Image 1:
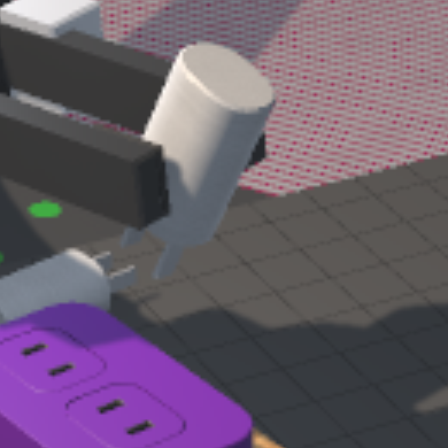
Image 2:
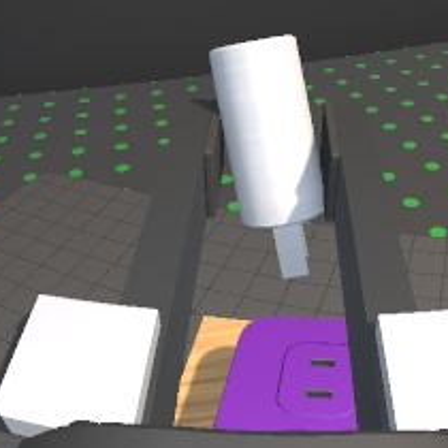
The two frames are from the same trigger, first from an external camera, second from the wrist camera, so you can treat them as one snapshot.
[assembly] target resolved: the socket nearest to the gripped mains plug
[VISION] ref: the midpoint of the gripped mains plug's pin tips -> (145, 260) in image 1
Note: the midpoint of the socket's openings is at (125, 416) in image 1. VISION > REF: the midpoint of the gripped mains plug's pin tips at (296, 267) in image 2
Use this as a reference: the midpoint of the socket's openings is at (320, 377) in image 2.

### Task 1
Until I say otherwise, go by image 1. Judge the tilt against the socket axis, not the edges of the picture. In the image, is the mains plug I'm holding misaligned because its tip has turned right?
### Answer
No

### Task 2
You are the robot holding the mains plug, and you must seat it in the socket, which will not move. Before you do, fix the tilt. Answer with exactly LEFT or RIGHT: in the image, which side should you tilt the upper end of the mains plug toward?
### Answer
LEFT

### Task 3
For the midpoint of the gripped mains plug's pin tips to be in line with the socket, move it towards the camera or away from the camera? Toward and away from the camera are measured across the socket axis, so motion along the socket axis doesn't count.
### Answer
towards

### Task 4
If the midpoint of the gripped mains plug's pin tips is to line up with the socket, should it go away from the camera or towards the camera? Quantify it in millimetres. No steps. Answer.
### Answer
towards, 4 mm

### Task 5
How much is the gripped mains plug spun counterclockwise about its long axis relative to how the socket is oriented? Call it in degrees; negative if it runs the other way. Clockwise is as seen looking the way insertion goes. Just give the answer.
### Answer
7.8

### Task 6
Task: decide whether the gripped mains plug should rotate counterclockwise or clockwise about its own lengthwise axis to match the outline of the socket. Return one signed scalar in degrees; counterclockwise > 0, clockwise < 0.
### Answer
-7.8

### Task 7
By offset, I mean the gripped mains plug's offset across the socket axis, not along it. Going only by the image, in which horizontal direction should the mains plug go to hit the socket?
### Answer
Leftward

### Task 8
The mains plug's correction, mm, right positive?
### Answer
-5 mm

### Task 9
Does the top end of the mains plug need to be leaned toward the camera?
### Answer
No
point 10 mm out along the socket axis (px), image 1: (125, 384)
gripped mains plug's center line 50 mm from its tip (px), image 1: (215, 103)
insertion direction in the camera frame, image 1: [0.01, 0.80, 0.61]
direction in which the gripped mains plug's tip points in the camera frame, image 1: [-0.32, 0.67, 0.67]
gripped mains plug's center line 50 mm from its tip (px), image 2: (258, 76)
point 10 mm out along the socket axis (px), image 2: (320, 357)
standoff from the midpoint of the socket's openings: 45 mm
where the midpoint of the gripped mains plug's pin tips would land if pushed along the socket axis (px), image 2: (299, 376)
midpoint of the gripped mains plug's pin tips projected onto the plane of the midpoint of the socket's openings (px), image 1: (144, 409)

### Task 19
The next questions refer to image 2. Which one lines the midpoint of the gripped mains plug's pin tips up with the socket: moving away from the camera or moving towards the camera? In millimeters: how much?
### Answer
towards, 1 mm
